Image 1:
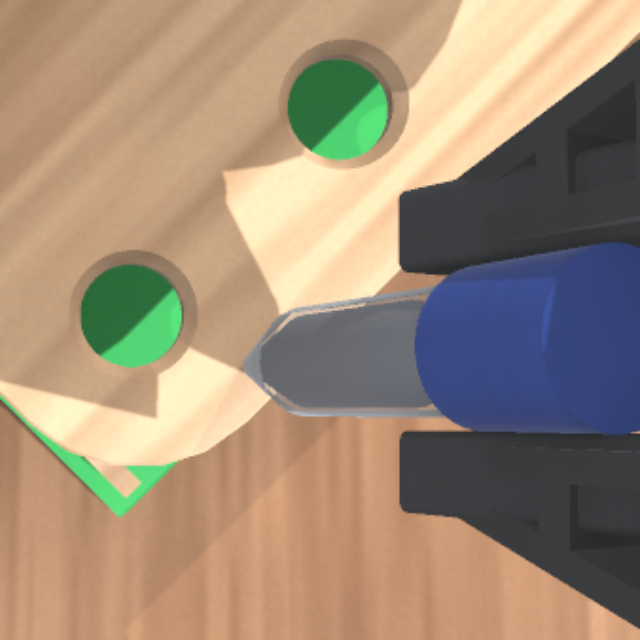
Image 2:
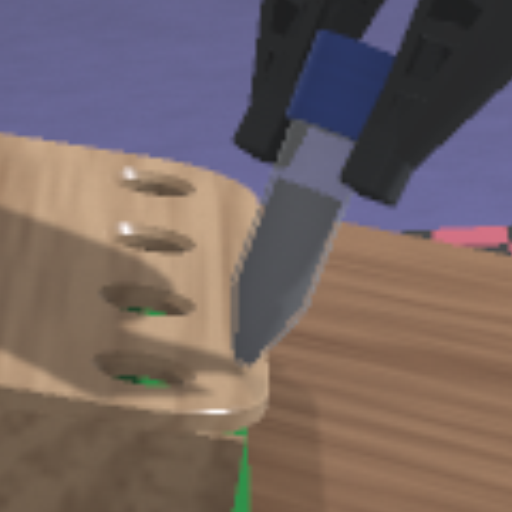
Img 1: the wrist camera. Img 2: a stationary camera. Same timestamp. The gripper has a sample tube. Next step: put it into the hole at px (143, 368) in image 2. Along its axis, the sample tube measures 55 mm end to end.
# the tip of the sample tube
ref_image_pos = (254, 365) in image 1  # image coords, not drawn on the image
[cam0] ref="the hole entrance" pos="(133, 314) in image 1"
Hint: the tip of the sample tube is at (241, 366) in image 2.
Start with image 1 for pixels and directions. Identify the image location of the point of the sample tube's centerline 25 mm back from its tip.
(380, 356)

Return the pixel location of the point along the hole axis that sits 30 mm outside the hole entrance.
(165, 300)

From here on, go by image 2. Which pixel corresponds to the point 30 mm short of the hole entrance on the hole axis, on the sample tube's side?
(174, 189)

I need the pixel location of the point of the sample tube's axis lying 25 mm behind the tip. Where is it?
(297, 221)

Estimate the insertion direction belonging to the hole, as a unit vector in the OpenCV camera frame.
[-0.14, 0.95, 0.28]

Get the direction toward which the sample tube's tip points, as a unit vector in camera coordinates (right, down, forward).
[-0.36, 0.93, 0.02]

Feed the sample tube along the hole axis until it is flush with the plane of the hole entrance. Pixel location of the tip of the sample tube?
(240, 372)

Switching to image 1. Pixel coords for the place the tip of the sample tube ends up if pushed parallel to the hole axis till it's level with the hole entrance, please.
(252, 365)

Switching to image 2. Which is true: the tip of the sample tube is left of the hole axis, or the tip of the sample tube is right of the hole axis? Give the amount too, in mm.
15 mm right

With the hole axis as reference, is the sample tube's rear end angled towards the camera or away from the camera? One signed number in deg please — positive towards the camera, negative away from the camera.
-15.9

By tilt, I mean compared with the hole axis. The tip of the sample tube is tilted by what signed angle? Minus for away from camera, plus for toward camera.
+15.9°

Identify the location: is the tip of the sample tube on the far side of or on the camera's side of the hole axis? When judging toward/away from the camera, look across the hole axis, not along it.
far side

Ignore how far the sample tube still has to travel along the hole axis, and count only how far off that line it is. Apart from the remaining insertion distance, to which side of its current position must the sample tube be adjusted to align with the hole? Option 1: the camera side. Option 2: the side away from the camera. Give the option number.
1

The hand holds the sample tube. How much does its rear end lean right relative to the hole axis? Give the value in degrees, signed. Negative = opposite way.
11.2
